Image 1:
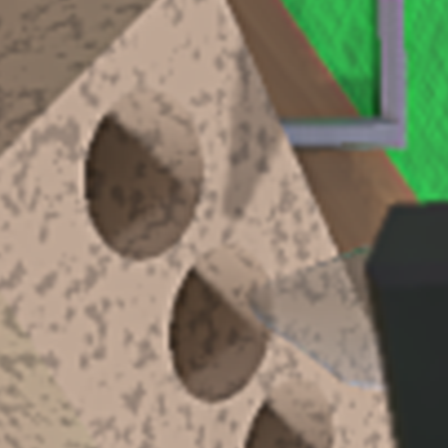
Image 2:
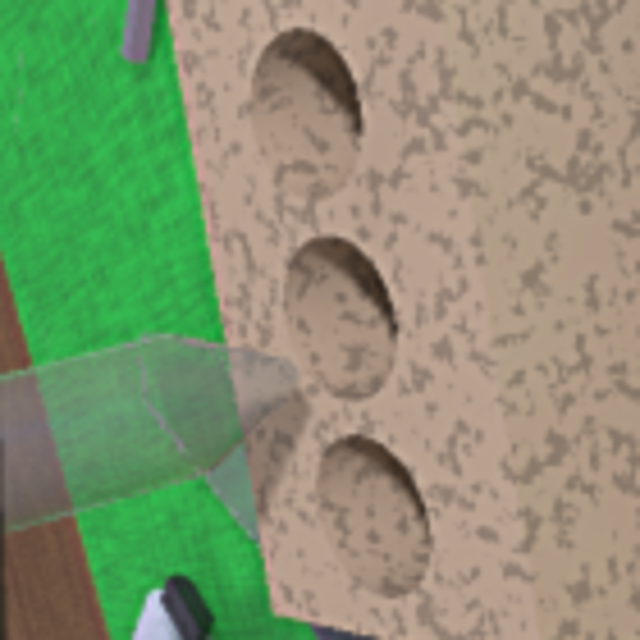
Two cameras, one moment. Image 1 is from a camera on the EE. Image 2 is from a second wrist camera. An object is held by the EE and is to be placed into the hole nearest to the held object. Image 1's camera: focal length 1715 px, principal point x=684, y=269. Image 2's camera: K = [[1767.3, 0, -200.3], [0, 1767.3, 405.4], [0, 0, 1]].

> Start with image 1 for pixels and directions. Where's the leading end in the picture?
x=261, y=301

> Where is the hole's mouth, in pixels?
x=223, y=323

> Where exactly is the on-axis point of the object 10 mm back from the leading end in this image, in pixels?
x=333, y=311

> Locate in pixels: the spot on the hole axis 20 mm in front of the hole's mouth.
x=364, y=344

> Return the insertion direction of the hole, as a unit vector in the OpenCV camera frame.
[-0.91, -0.10, 0.40]

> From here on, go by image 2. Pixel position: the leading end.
x=288, y=376

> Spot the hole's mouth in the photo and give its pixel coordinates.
x=338, y=318

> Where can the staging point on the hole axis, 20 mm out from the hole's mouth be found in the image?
x=187, y=357

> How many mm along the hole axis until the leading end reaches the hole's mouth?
7.8 mm

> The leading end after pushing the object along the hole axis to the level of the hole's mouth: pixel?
x=345, y=360

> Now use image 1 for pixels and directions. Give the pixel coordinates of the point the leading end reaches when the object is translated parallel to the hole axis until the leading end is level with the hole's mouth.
x=207, y=294

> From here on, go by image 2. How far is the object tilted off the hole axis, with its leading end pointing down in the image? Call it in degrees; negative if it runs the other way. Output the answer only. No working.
0

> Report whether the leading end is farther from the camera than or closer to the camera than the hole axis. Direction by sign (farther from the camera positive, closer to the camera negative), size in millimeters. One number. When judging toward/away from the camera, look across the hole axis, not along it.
0.8
